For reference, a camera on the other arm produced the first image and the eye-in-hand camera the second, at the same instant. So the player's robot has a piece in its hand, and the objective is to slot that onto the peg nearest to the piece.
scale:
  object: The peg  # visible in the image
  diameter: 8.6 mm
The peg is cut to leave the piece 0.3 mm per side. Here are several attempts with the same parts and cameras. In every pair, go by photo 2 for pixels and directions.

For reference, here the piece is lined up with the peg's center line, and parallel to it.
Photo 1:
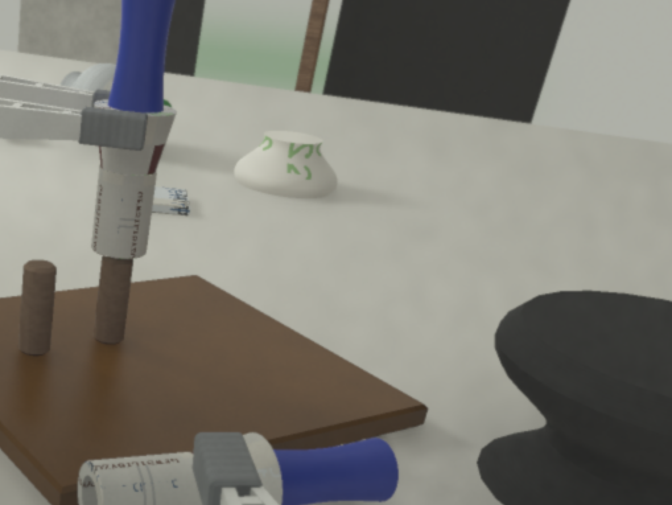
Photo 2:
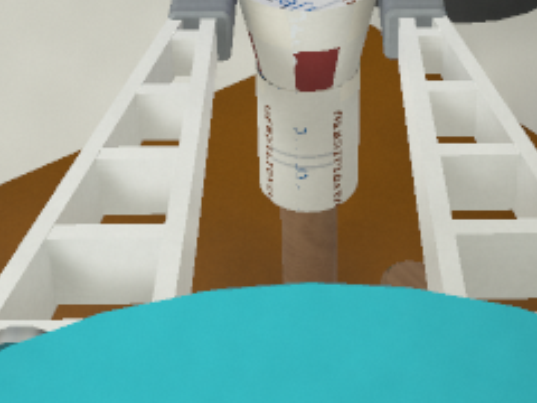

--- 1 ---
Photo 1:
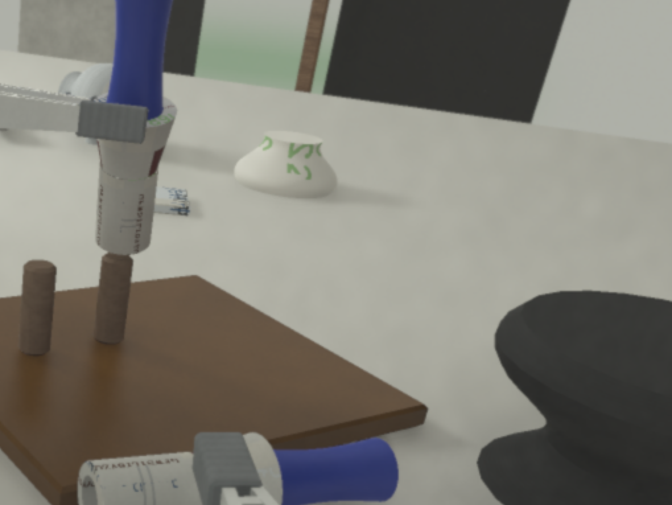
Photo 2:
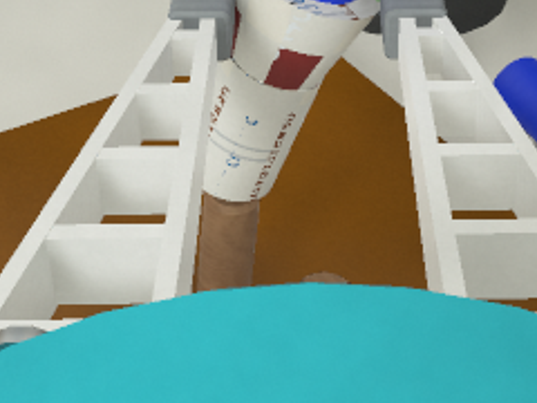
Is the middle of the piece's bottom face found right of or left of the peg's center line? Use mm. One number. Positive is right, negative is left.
-1.2

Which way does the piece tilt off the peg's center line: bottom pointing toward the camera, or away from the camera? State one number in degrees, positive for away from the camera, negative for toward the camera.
1

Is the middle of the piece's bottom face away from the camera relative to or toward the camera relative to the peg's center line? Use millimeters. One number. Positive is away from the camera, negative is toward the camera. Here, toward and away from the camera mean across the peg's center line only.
0.7

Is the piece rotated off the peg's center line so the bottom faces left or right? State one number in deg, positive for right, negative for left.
-15
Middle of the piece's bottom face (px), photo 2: (226, 166)
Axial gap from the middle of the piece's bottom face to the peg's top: 4.0 mm

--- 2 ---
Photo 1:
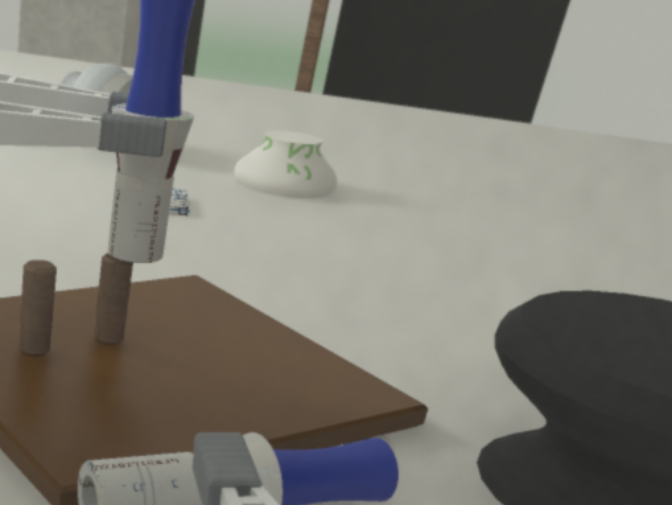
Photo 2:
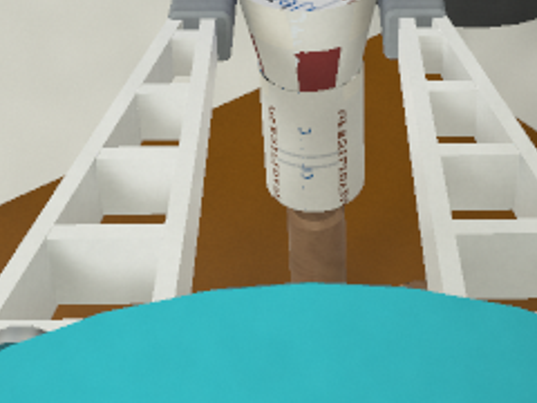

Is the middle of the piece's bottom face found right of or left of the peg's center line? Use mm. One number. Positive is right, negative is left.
0.1

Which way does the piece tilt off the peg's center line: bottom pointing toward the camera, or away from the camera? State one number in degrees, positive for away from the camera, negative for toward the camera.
0

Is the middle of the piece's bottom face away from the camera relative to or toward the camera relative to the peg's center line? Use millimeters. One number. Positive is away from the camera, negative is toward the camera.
4.4

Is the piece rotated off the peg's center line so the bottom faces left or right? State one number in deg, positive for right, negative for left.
0
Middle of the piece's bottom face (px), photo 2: (315, 179)
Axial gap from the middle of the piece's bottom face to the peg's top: 1.1 mm
